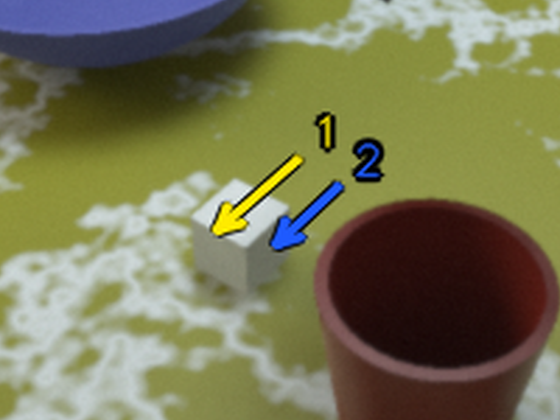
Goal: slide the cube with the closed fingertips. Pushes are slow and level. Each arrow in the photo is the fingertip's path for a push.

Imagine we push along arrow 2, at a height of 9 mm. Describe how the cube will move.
It slides, and turns clockwise by about 30° (seen from above).
